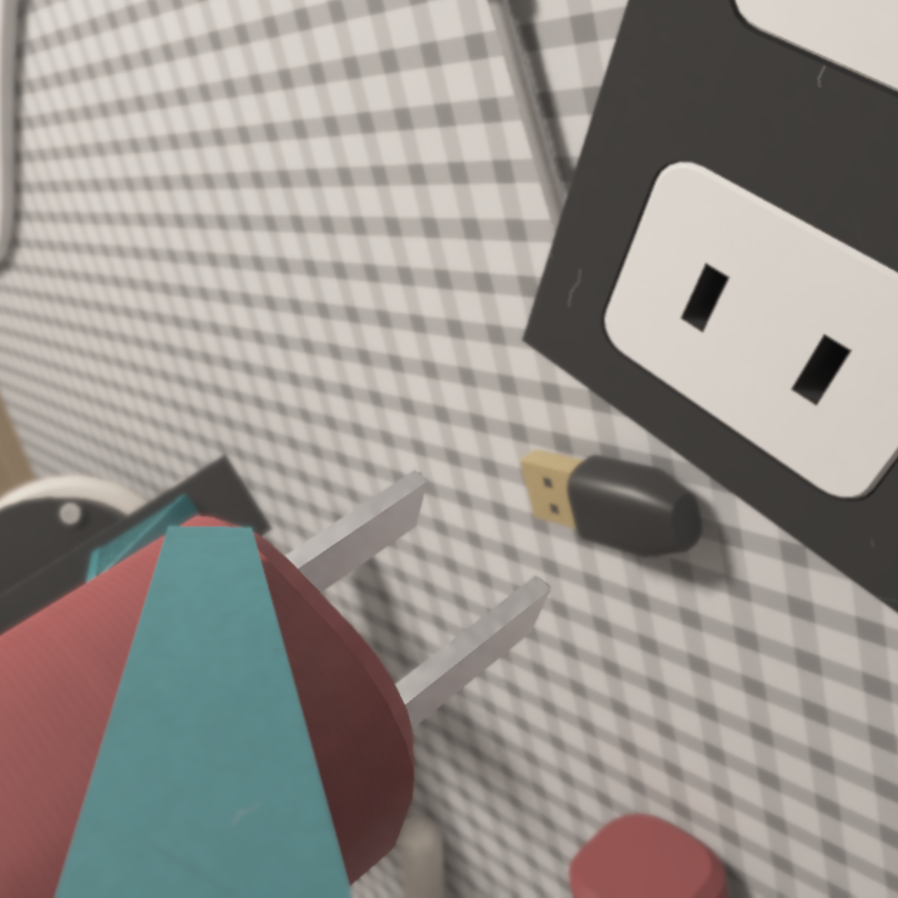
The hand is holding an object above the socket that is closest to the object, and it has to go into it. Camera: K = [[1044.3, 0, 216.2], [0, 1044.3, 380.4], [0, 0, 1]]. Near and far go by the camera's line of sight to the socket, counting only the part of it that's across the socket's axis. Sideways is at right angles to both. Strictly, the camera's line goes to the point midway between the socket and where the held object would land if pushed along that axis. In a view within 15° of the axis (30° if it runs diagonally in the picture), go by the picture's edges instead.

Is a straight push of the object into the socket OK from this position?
Yes. It's lined up and straight, so slide it straight in.
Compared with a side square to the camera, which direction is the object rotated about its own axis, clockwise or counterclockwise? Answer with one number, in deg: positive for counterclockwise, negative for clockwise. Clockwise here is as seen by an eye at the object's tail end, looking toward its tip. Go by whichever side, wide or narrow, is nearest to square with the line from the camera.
20
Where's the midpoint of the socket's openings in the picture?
[760, 333]
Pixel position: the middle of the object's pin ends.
[475, 547]
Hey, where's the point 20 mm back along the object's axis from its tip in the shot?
[285, 686]
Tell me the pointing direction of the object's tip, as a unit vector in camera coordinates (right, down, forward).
[0.79, -0.43, 0.43]
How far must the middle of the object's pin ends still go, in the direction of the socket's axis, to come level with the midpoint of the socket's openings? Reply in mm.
41.2 mm
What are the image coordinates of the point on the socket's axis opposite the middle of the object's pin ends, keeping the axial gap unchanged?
[469, 544]
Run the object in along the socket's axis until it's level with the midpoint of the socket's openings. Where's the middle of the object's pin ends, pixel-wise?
[766, 333]
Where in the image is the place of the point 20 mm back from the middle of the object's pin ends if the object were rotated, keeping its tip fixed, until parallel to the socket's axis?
[284, 686]
